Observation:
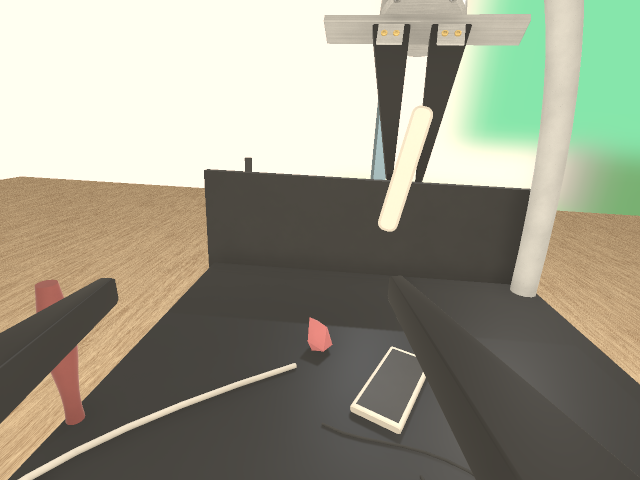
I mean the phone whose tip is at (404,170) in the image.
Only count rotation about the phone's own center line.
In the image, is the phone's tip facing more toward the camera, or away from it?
Toward
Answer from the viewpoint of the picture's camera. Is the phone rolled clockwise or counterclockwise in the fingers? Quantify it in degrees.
11° clockwise
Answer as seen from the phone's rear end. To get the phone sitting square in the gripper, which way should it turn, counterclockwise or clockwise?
Clockwise
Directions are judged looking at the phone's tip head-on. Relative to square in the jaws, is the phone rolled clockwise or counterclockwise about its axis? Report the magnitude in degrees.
11° clockwise
